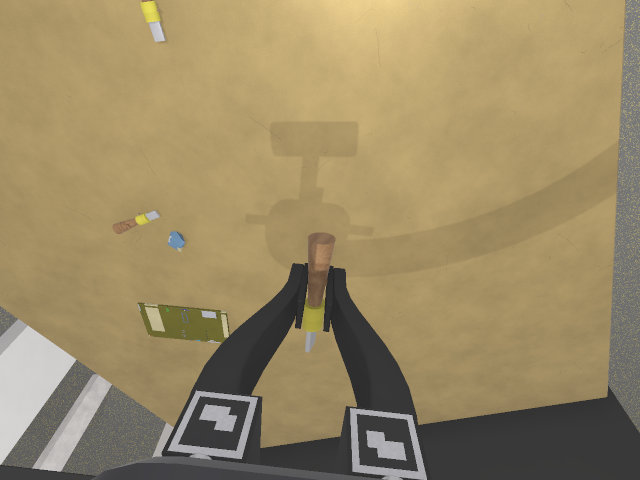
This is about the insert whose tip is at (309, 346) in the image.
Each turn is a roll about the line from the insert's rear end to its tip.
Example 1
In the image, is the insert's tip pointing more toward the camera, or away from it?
away
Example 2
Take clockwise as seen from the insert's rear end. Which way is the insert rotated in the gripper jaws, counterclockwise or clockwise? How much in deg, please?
clockwise, 17 degrees
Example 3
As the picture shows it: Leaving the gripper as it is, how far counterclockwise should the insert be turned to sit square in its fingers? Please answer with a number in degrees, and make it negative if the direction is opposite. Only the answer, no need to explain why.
17
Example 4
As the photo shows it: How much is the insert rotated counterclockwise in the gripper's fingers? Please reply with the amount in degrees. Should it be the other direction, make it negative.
-17
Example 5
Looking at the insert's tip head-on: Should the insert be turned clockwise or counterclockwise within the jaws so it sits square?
clockwise
